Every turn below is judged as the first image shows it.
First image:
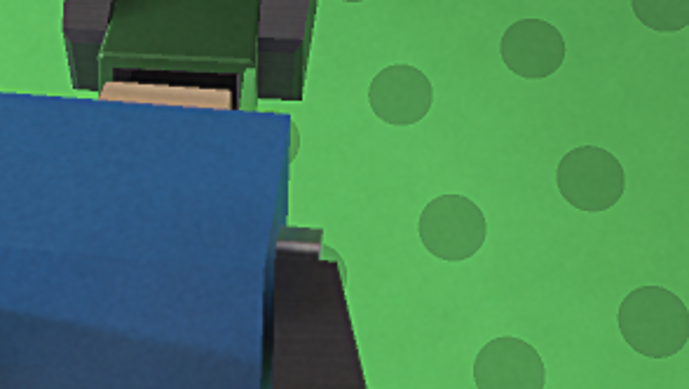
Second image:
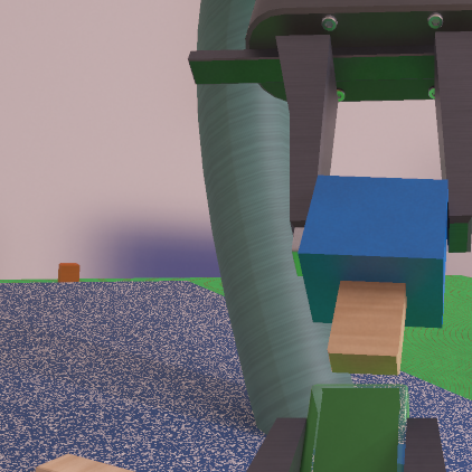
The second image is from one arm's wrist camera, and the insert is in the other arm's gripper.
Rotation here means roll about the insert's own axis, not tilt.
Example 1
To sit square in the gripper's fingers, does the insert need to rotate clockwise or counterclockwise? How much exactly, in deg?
0°
